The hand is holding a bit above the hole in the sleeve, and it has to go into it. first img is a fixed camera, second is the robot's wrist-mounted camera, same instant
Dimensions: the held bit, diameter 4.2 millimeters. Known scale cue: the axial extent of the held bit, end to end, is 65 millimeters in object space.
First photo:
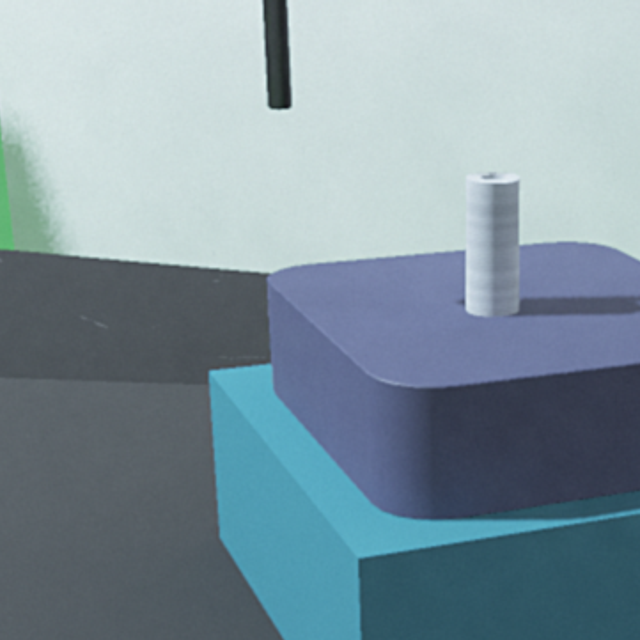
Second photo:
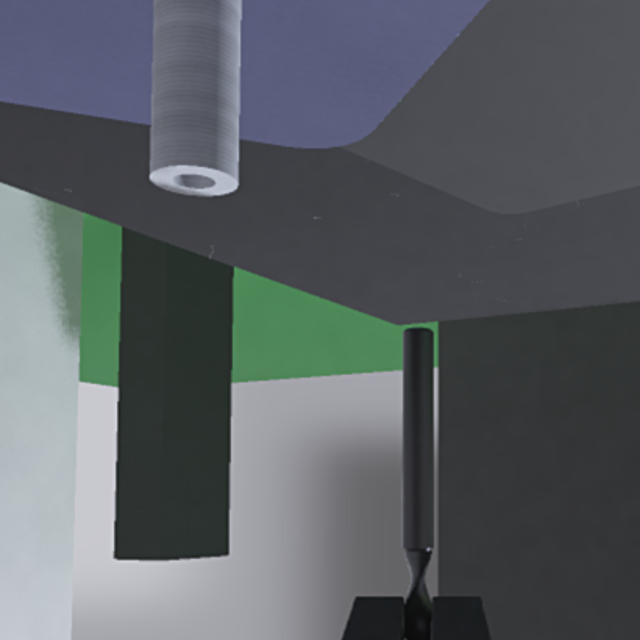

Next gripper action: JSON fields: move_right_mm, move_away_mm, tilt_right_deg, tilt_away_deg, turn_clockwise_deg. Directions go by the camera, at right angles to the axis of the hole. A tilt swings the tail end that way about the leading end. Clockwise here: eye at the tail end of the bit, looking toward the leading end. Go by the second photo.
{"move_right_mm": -26.1, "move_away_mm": -23.0, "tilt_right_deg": 0, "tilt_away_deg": 0, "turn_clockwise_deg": 0}
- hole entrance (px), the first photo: (492, 177)
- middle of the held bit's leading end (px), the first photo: (280, 108)
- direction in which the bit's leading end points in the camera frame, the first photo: [-0.01, 0.92, 0.38]
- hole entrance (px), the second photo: (194, 181)
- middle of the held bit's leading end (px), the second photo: (418, 329)
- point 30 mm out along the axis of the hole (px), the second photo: (188, 467)
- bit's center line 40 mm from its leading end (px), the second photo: (417, 635)
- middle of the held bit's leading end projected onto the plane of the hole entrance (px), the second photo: (418, 250)
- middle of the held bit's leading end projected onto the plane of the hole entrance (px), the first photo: (283, 173)
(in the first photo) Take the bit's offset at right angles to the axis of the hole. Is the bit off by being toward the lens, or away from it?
Away from the lens, 4.3 mm.
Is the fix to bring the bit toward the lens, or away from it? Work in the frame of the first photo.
Toward the lens, 4.3 mm.
